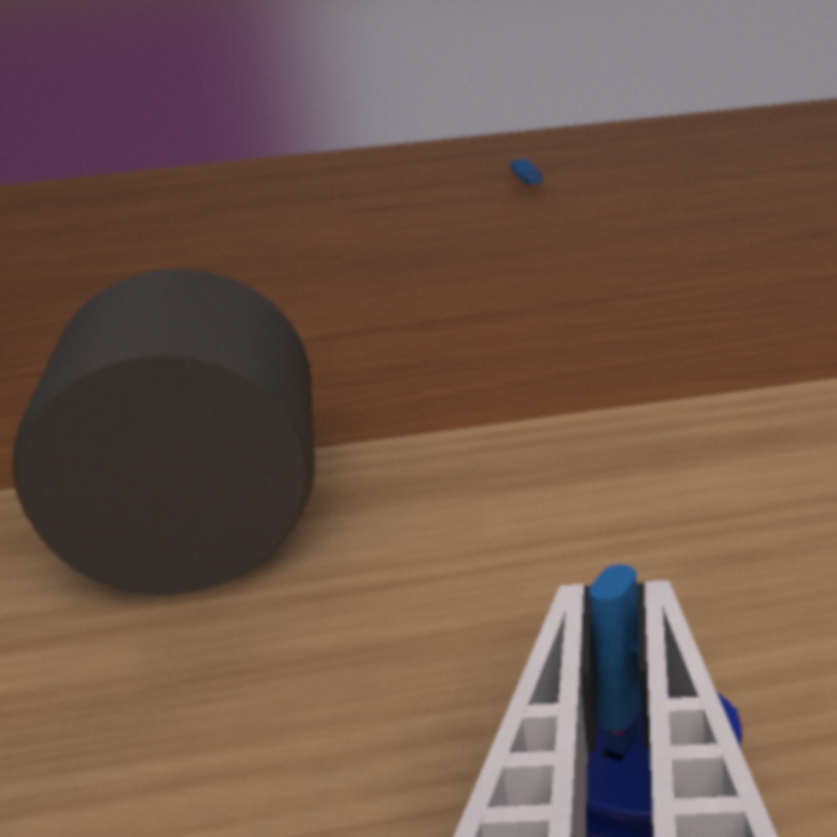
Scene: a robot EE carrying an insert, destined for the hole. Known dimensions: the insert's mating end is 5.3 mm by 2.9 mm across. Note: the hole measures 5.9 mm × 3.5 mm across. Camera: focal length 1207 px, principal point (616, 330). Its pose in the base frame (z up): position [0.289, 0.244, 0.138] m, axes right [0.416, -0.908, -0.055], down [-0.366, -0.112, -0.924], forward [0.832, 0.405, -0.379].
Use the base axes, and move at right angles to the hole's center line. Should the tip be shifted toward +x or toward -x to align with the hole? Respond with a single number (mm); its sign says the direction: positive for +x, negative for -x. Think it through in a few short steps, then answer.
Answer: Move to the right ≈ -0.7 mm, along [0.46, -0.89, 0.00]
Move away from the viewer ≈ -0.8 mm, along [0.89, 0.46, 0.00]
x: -0.7 × 0.46 + -0.8 × 0.89 = -1.0 mm
So: -1.0

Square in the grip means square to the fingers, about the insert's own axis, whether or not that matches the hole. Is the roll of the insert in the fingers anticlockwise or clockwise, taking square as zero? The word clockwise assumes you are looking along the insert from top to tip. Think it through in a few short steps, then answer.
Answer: Across its tip, its midline runs from (614, 739) to (631, 744)
Square in the fingers, that would run from (613, 742) to (632, 741)
So it's rolled about 25° clockwise
So: Clockwise

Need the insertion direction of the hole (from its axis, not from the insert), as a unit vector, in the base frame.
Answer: [0.00, 0.00, -1.00]

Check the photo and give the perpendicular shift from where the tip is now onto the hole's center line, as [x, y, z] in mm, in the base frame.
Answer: [-1.0, 0.3, 0.0]

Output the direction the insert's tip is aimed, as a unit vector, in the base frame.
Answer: [0.00, 0.01, -1.00]

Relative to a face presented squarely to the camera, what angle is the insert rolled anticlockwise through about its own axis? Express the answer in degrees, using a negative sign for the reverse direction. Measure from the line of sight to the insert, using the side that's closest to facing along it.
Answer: -27

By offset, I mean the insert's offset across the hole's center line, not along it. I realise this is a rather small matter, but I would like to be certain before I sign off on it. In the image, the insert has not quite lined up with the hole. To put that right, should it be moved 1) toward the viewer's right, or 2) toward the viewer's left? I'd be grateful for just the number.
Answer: 2

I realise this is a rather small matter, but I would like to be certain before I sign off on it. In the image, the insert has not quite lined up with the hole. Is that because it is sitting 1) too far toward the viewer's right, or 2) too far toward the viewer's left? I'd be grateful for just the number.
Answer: 1

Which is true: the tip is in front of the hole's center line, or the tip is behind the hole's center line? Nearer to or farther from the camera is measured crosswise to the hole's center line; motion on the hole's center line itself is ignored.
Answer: Behind

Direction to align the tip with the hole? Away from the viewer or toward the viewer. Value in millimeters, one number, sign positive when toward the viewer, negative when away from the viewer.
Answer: 0.8

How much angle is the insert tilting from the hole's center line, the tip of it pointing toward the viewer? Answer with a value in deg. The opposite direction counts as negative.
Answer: 0
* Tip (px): (622, 741)
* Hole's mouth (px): (618, 746)
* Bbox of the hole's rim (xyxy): [600, 731, 636, 761]
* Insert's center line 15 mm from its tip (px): (618, 662)
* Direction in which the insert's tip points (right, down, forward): [0.05, 0.92, 0.38]
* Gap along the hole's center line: 0.1 mm
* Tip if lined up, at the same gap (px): (618, 745)
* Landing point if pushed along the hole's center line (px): (622, 742)
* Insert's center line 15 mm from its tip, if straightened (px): (617, 662)
